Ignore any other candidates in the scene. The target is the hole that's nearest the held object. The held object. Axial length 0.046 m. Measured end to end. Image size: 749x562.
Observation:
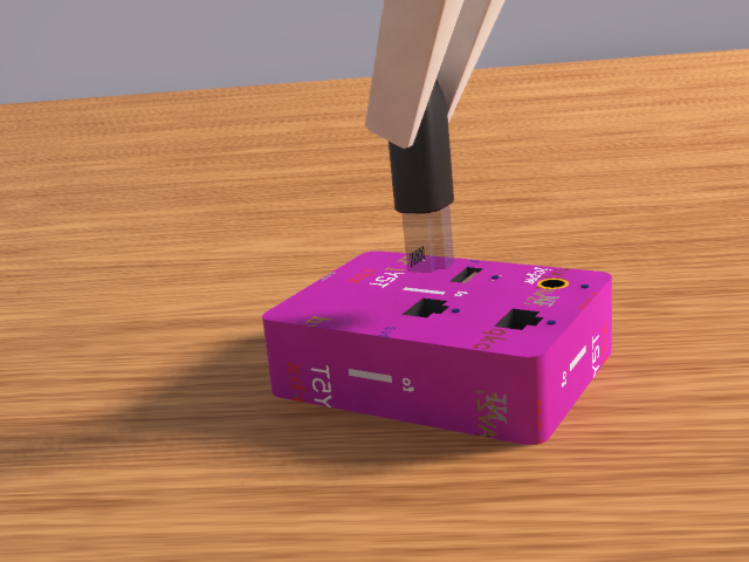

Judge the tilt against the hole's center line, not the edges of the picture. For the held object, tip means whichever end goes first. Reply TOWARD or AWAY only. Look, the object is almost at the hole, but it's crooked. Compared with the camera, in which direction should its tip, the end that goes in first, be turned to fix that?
AWAY
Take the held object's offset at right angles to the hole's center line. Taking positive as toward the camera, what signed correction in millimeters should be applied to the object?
-2.2 mm
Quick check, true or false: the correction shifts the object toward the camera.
False
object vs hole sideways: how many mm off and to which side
2.0 mm, right
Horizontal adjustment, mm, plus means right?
-2.0 mm
